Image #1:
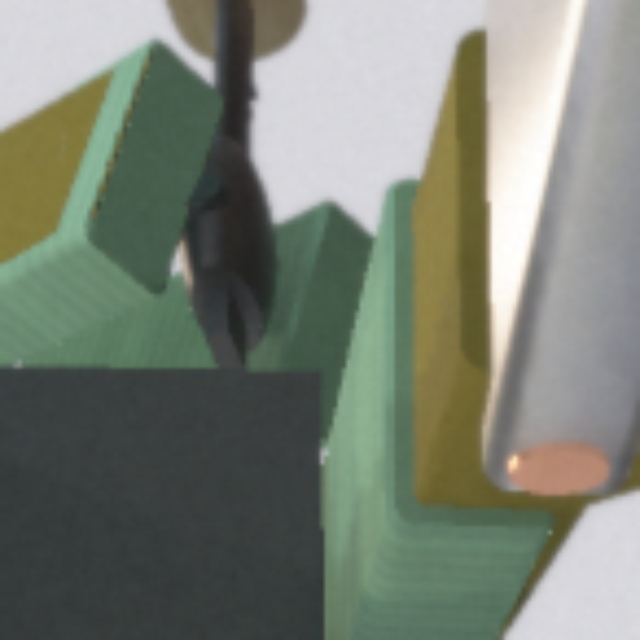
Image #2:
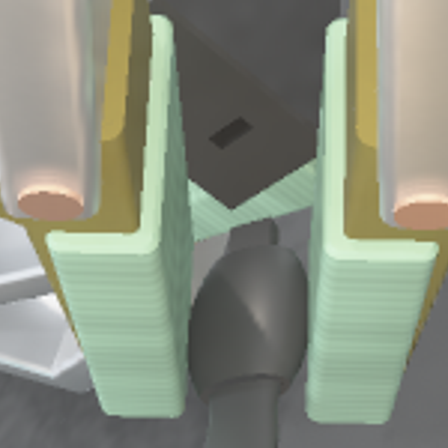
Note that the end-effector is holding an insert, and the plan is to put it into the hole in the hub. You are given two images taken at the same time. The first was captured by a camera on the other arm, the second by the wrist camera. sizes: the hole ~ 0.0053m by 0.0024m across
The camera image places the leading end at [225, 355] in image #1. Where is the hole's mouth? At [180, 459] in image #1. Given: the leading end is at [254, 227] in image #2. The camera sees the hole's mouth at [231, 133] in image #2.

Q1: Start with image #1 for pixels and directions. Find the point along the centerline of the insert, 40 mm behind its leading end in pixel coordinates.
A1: [233, 60]
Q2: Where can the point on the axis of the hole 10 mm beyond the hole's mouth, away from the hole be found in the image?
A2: [185, 368]
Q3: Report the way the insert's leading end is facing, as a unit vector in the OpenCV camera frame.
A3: [-0.06, 0.78, -0.62]
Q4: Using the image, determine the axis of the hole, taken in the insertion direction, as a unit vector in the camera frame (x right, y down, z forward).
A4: [-0.06, 0.78, -0.62]
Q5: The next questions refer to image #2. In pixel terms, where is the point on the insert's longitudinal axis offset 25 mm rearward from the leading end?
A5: [243, 414]
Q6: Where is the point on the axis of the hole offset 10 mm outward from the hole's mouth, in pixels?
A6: [225, 196]
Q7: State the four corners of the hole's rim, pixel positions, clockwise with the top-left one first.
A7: [207, 138], [240, 116], [254, 128], [221, 149]
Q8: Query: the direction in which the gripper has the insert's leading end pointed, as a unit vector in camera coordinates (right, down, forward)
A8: [0.06, -0.79, 0.61]
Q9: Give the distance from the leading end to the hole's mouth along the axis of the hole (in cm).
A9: 1.36 cm
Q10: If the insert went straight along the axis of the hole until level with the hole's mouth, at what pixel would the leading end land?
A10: [260, 140]
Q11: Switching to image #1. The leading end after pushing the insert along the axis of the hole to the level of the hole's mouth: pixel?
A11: [221, 477]
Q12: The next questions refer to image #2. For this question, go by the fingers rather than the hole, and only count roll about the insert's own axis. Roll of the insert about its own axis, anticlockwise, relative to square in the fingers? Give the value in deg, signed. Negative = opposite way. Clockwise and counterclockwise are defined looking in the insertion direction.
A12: 25
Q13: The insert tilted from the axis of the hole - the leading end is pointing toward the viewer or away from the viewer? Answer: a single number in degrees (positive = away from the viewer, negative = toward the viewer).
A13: 0
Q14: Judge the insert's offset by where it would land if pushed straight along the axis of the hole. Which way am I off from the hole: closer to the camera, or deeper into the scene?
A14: Deeper into the scene.
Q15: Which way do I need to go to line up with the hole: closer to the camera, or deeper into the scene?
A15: Closer to the camera.
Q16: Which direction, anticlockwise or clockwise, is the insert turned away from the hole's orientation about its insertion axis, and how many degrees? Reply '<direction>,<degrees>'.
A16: clockwise,19
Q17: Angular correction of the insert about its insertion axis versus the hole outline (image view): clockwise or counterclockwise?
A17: counterclockwise
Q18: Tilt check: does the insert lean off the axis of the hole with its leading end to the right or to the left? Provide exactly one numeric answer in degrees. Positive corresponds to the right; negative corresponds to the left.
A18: 0
